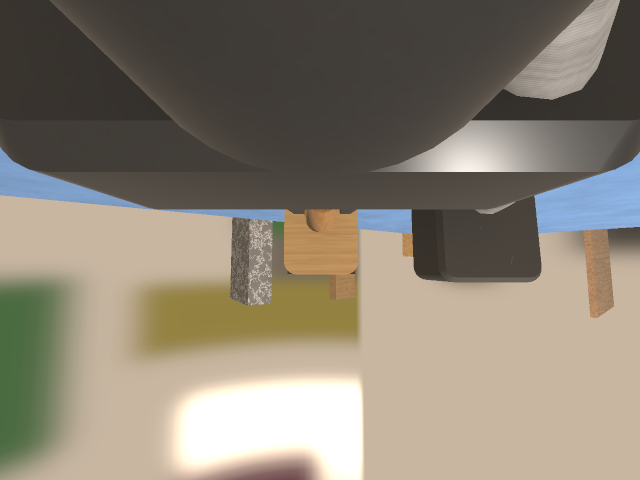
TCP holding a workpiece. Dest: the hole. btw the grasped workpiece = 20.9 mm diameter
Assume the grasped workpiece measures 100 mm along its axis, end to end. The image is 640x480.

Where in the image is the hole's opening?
(318, 219)

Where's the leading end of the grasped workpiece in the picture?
(322, 221)

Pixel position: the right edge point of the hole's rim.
(331, 219)

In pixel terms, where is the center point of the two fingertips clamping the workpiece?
(322, 205)

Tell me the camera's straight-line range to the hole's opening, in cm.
23.8 cm

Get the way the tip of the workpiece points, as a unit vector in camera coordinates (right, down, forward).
[0.00, 0.08, 1.00]

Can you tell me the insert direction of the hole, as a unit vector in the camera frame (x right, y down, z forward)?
[0.00, 0.08, 1.00]

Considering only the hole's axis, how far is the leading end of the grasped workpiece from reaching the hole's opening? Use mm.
Hard to tell when looking along the axis: about 0 to 17 mm. A side view would settle it.

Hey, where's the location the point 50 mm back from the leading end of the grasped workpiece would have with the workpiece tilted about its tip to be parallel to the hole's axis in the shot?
(322, 210)

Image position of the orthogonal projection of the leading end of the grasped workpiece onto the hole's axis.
(318, 218)
